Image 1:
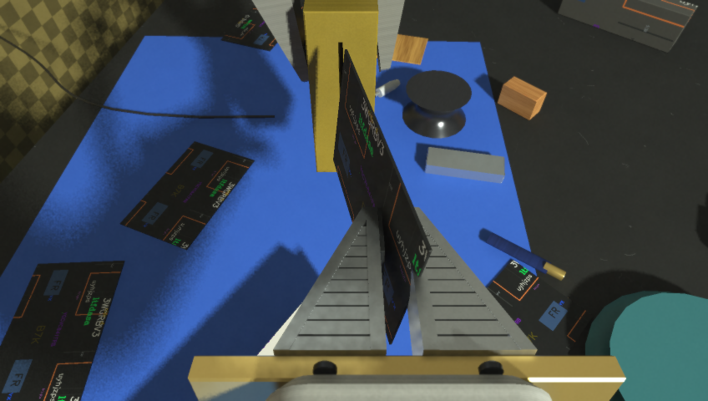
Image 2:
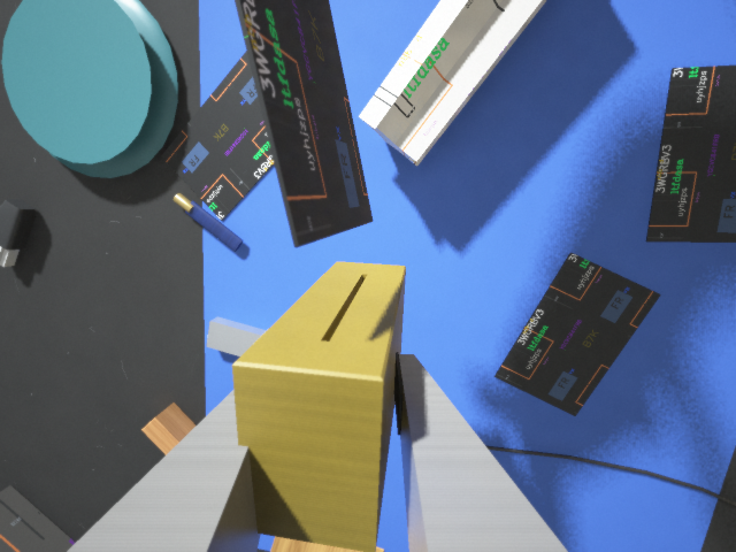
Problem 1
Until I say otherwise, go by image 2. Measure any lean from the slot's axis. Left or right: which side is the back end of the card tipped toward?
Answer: Left

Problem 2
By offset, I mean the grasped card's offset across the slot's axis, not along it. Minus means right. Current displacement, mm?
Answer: 1.5 mm

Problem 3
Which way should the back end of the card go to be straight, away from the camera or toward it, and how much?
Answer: Toward the camera, 6 degrees.

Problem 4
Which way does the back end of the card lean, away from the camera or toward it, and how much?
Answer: Away from the camera, 6 degrees.

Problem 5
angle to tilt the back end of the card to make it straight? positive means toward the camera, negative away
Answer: +6°

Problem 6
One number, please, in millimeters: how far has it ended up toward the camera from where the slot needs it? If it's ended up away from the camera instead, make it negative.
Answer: +9.8 mm
